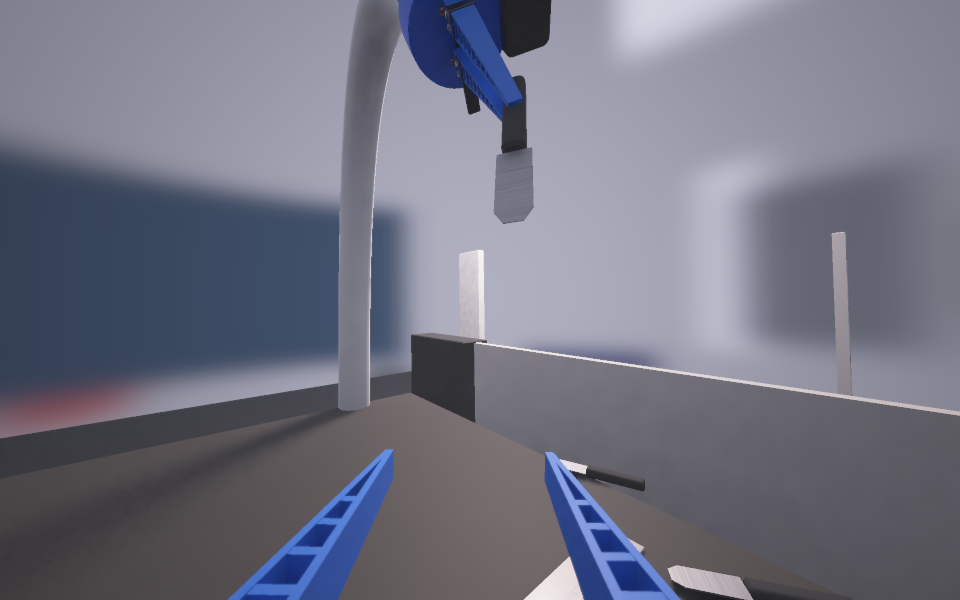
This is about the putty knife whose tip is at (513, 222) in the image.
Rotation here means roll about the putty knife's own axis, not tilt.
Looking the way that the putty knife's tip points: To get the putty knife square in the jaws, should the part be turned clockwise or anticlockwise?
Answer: Anticlockwise
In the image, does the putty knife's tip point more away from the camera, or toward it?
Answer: Toward
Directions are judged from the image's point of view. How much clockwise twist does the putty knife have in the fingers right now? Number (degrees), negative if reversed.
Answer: -9
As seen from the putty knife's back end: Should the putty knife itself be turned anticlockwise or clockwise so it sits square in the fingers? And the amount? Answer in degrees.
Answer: Anticlockwise, 9°
